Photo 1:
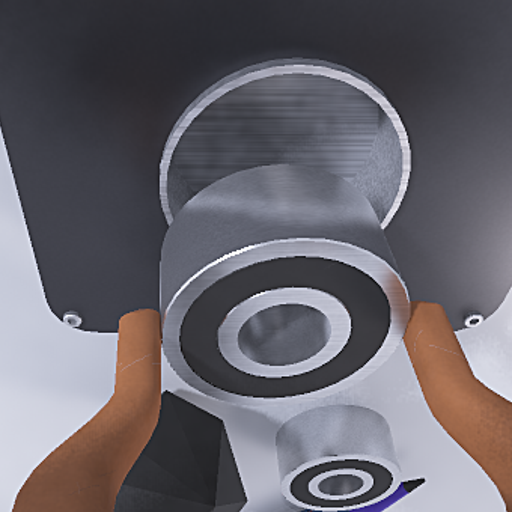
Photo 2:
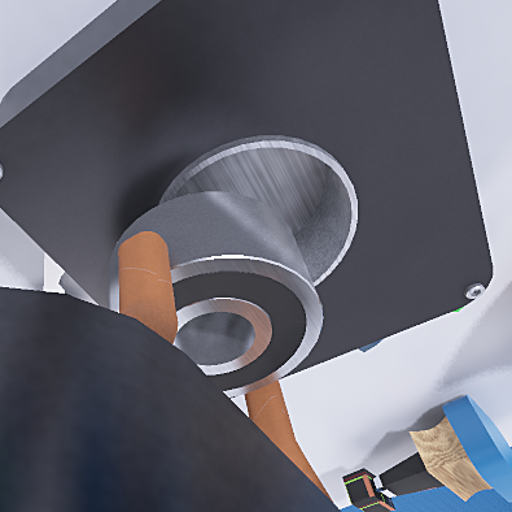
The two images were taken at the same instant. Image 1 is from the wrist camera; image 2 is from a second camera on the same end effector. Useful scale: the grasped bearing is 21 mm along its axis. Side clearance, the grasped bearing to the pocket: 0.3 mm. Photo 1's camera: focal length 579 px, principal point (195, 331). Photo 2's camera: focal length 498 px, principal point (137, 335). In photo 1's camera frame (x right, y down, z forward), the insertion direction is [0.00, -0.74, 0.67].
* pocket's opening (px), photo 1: (282, 189)
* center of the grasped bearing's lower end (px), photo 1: (269, 260)
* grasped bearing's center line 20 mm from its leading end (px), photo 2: (213, 336)
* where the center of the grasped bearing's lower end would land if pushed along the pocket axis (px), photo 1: (267, 244)

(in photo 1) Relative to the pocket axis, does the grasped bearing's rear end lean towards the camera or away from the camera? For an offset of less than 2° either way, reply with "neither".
neither

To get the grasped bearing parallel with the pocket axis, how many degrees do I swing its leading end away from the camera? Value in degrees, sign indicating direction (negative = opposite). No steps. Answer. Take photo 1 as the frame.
1
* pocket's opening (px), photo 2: (252, 239)
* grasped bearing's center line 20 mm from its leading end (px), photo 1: (283, 332)
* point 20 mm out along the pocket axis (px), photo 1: (294, 256)
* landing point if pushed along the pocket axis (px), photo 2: (199, 260)

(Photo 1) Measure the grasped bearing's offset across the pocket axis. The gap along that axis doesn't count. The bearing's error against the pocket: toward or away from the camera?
Away

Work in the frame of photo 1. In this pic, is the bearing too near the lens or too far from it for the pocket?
Too far
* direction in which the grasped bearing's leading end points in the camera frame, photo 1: [-0.04, -0.74, 0.67]
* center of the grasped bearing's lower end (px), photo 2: (201, 274)
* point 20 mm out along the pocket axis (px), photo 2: (269, 295)

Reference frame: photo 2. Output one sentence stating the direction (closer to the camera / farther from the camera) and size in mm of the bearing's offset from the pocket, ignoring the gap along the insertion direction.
The bearing is 2.2 mm farther from the camera.
